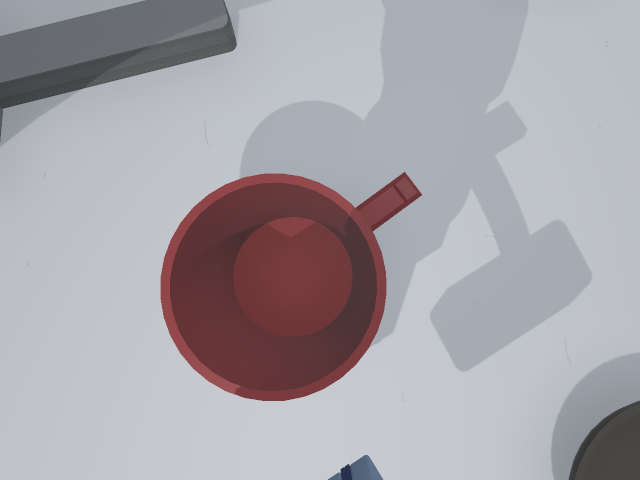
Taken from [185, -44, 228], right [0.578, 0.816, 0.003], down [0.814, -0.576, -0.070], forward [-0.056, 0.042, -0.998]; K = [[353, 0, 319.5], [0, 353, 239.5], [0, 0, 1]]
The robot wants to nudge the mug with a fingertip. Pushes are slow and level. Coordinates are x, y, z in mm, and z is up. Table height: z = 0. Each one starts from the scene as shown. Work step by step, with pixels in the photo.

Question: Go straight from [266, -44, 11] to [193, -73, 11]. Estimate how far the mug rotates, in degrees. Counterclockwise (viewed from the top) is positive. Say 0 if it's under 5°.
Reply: Center of mass: [296, 271]
Path: [397, 376] to [288, 302]
Looking along the push, its line passes 20 mm left of the center of mass.
Pushing on the left turns it clockwise.
Answer: -28

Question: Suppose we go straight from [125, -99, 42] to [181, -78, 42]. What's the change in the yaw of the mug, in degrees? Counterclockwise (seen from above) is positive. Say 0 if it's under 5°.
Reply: Center of mass: [296, 271]
Path: [167, 232] to [262, 297]
Looking along the push, its line passes 21 mm right of the center of mass.
Pushing on the right turns it counterclockwise.
Answer: 28

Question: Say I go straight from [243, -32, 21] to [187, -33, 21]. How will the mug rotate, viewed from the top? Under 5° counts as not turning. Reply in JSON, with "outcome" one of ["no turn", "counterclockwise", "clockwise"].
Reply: Center of mass: [296, 271]
Path: [395, 336] to [336, 256]
Looking along the push, its line passes 23 mm right of the center of mass.
Pushing on the right turns it counterclockwise.
Answer: {"outcome": "counterclockwise"}

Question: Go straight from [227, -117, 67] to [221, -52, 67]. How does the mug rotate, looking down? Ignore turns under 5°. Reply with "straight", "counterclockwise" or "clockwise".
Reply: Center of mass: [296, 271]
Path: [239, 439] to [351, 340]
Looking along the push, its line passes 40 mm right of the center of mass.
Pushing on the right turns it counterclockwise.
Answer: counterclockwise

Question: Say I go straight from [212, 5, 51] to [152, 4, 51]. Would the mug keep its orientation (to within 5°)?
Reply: Center of mass: [296, 271]
Path: [430, 252] to [358, 156]
Looking along the push, its line passes 60 mm right of the center of mass.
Pushing on the right turns it counterclockwise.
Answer: No
